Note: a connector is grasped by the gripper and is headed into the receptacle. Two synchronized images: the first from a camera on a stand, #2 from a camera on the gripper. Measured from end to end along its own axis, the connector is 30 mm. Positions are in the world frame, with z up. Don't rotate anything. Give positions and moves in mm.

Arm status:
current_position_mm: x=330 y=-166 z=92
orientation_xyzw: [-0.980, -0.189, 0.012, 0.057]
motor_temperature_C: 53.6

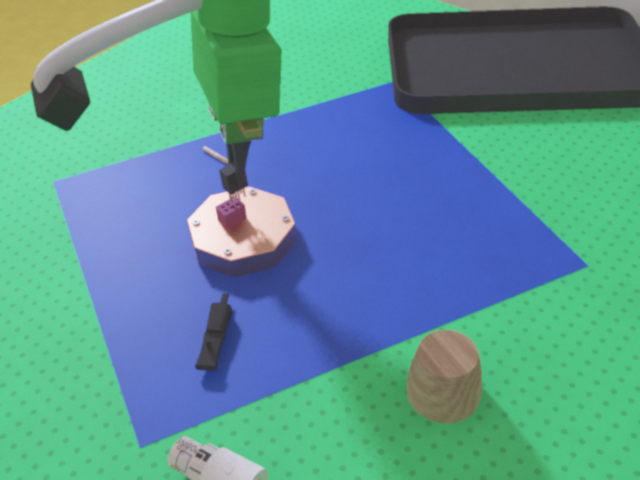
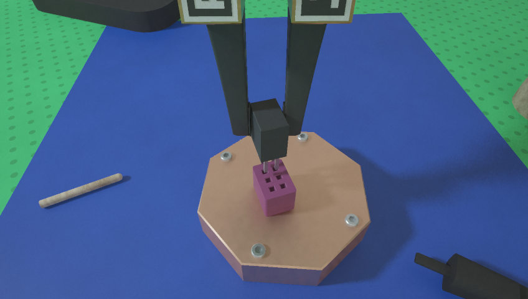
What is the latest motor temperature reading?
53.6 C
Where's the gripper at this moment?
x=330 y=-166 z=92
